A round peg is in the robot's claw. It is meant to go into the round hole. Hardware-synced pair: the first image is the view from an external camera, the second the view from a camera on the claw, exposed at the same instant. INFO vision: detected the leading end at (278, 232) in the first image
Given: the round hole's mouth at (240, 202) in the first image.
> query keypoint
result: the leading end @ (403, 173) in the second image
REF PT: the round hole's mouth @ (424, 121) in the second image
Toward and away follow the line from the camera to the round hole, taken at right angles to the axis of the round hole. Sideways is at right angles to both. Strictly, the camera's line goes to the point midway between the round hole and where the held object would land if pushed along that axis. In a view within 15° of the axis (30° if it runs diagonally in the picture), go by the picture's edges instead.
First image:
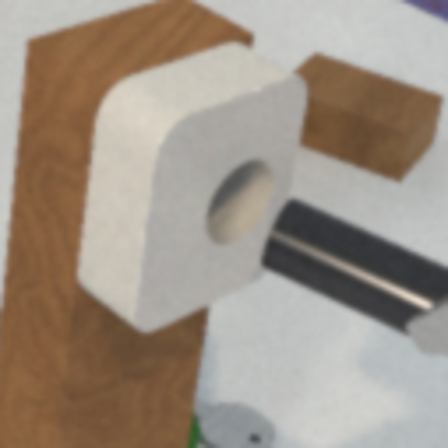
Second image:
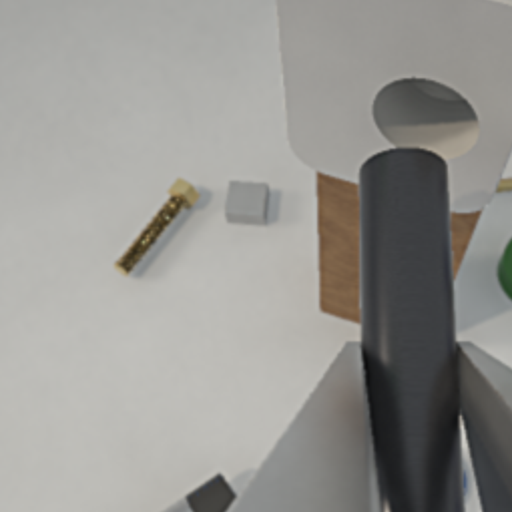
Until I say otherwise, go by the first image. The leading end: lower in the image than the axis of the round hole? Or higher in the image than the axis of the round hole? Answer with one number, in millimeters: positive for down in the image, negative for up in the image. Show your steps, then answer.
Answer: Leading end at (278, 232), round hole at (240, 202)
Gap along the axis ≈ 12.8 mm
Pushed straight in, it lands at (238, 205)
Its miss has a component of 3.7 px down in the image
Scale that way ≈ 4.32 px/mm
Offset = 3.7 / 4.32 = 0.9 mm
Answer: 0.9
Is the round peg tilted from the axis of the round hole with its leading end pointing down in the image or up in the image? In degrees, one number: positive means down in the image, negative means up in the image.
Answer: 9
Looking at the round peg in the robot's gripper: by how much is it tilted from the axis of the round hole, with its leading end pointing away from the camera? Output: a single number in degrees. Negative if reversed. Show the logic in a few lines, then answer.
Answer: If it were straight, the round peg would be seen about 60° from end-on
It's seen about 77° from end-on
Its back end leans 77 - 60 = 17° farther from the camera, so its leading end points closer to the camera
Answer: -17
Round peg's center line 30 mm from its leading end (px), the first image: (403, 290)
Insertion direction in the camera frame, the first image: [-0.64, -0.37, 0.68]
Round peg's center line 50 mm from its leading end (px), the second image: (410, 425)
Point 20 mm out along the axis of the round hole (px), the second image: (395, 202)
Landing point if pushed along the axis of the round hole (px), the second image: (421, 123)
